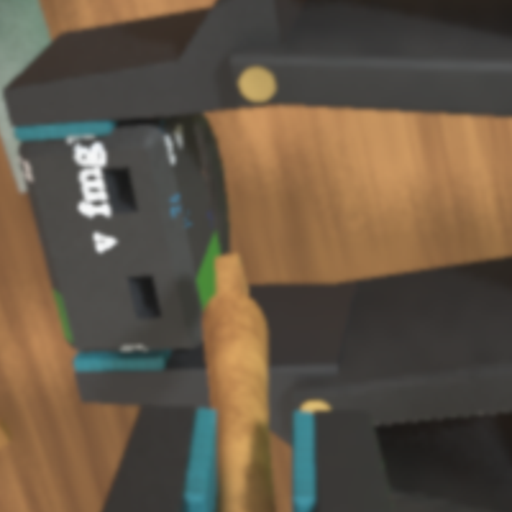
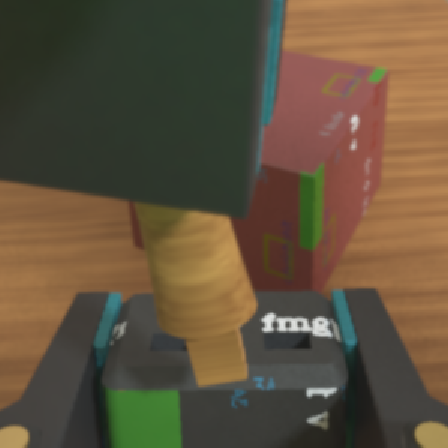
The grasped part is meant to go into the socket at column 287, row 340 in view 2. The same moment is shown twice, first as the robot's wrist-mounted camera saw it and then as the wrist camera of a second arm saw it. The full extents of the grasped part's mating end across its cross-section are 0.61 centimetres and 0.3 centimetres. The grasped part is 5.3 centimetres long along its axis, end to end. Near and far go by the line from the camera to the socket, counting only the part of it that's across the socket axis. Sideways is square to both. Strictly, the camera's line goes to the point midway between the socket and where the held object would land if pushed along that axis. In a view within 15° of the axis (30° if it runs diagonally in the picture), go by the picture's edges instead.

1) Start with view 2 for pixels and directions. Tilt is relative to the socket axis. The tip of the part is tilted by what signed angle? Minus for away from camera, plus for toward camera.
-12°
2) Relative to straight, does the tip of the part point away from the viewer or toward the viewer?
away
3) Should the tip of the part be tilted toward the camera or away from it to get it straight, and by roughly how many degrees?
Toward the camera, 12°
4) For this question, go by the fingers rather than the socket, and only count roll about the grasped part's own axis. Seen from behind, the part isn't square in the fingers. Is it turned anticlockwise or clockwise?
anticlockwise
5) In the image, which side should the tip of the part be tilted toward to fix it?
Left
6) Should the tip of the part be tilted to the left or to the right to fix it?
The tip should be tilted to the left.
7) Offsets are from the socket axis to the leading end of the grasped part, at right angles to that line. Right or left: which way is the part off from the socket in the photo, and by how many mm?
Left, 8.8 mm
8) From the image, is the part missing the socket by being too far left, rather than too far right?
Yes
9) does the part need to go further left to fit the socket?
no
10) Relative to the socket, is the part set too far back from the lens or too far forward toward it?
Too far forward toward the lens, 15.6 mm.
